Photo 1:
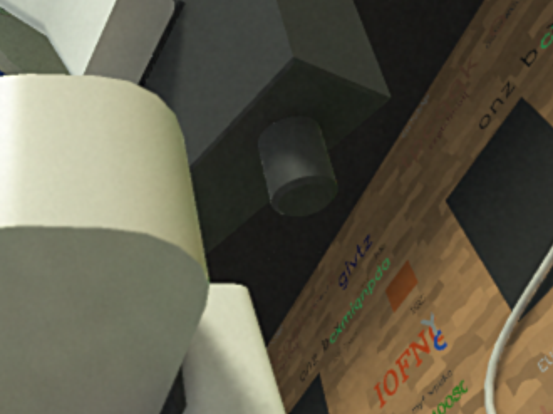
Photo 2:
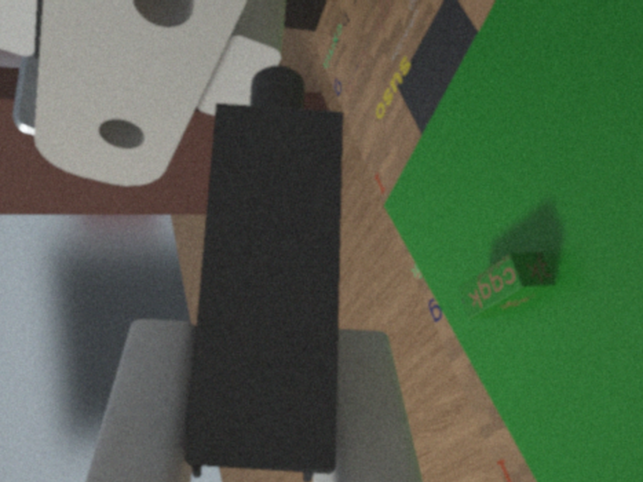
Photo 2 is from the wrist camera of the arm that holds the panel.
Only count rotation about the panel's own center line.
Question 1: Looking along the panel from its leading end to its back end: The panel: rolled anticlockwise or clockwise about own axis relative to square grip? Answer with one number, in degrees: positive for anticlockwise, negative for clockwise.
0
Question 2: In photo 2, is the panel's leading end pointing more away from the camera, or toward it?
Away
